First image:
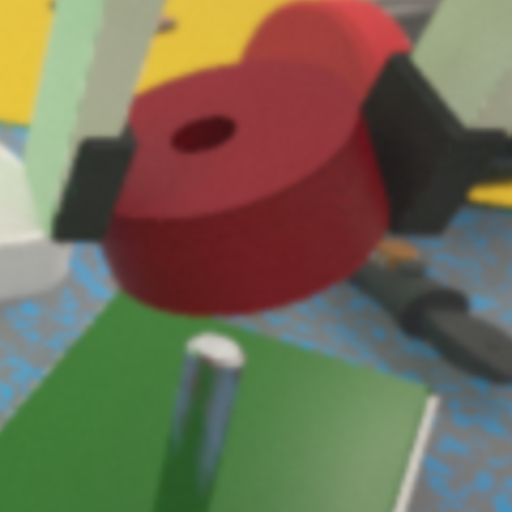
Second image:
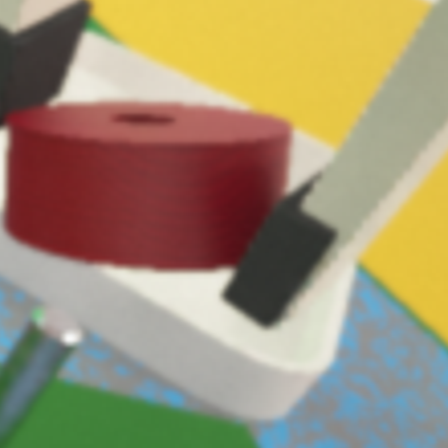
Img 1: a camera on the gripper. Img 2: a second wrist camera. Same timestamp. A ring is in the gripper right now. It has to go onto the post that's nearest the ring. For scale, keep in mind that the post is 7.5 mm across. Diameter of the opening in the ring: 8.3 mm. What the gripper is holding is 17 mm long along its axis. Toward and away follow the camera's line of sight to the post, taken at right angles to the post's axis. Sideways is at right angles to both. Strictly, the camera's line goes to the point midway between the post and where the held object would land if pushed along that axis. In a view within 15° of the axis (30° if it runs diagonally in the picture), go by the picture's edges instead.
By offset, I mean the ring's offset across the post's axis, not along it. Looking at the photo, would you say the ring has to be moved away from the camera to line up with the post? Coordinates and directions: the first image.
No
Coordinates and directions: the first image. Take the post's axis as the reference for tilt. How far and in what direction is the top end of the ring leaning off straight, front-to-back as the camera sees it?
15° toward the camera
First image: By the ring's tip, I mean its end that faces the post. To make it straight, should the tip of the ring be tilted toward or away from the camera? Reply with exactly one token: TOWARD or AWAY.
TOWARD
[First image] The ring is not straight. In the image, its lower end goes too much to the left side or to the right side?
right
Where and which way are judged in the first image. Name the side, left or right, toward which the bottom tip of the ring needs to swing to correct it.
left
